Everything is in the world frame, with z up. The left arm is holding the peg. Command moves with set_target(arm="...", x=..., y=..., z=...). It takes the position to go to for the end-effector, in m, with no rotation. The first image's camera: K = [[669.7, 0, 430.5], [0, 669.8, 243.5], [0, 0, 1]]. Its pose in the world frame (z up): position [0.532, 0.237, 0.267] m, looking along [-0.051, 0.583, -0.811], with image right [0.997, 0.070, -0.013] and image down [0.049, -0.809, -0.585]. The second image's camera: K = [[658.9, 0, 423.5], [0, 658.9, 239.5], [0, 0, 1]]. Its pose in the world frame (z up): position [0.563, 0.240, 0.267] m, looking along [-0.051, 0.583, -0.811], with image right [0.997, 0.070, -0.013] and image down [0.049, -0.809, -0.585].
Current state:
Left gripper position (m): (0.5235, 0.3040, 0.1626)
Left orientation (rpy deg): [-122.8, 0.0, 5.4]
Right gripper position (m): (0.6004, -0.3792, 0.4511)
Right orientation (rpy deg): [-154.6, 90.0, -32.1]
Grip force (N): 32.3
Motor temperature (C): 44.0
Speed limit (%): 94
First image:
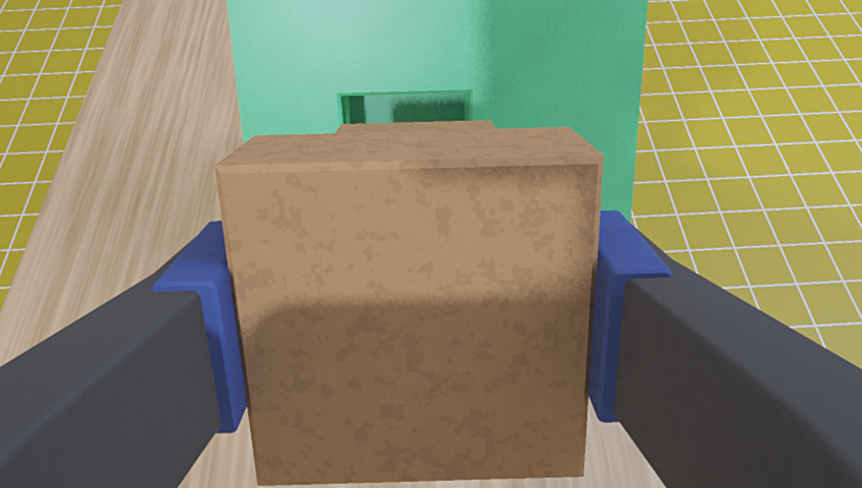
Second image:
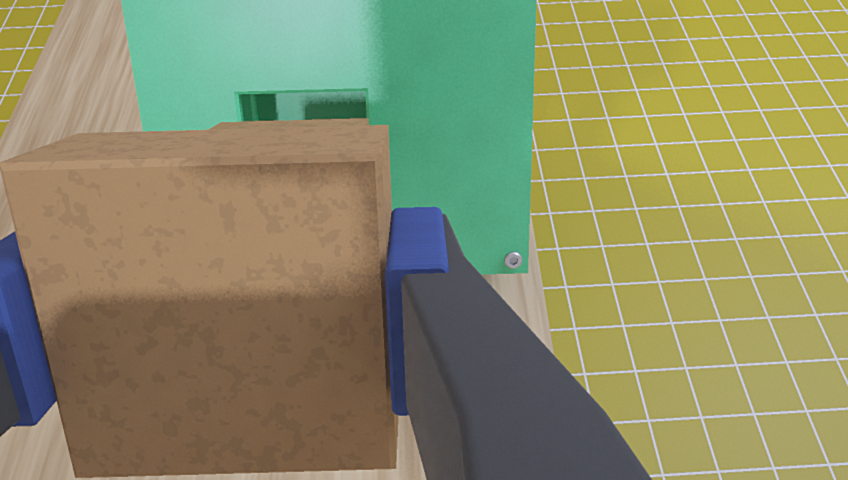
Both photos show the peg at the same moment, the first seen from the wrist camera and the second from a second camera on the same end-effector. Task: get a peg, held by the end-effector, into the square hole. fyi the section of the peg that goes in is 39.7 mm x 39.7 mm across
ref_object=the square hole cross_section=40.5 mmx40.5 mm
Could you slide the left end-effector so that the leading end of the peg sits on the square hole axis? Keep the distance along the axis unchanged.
set_target(arm="left", x=0.5197, y=0.3051, z=0.1648)
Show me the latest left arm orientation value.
[-122.8, 0.0, 5.4]
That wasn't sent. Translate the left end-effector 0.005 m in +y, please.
set_target(arm="left", x=0.5235, y=0.3090, z=0.1626)
